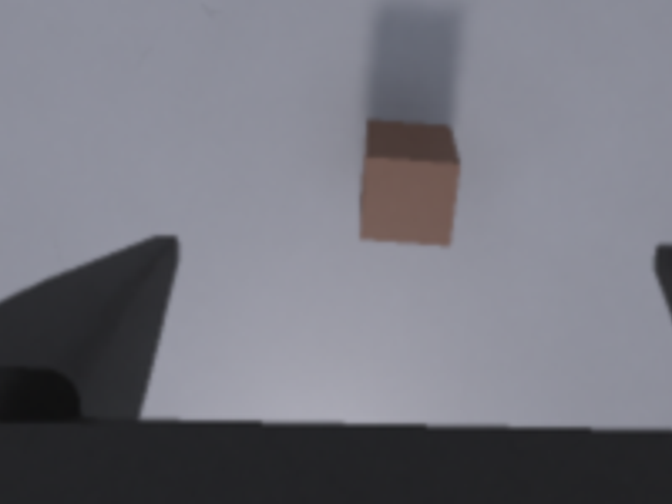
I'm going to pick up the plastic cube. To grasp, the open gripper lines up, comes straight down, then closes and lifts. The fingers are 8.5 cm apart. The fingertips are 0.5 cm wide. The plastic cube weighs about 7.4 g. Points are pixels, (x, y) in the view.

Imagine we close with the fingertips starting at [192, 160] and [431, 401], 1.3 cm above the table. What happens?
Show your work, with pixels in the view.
Way in: clear.
Between the pads: nothing. They close 1.6 cm to the side of it.
Answer: The fingers miss it, and close on air.
